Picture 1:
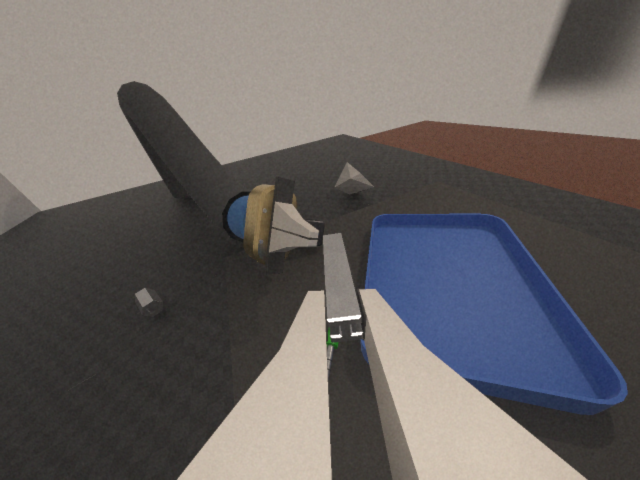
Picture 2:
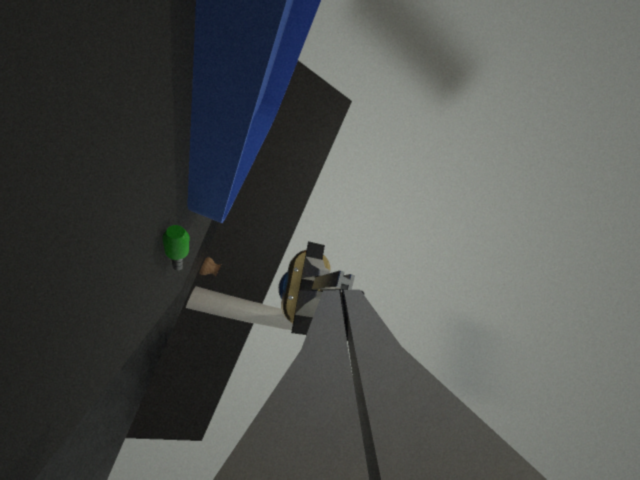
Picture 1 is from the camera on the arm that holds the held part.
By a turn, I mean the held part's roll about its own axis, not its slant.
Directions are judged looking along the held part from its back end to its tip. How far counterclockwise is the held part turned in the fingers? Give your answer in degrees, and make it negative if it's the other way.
6.9
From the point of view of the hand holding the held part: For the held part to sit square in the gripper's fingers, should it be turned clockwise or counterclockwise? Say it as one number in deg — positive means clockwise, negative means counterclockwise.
6.9
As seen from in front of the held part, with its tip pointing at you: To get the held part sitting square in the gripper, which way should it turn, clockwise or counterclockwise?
counterclockwise
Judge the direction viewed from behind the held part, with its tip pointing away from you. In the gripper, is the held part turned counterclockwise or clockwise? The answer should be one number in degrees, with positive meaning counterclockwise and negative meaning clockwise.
6.9
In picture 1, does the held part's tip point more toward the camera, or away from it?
away
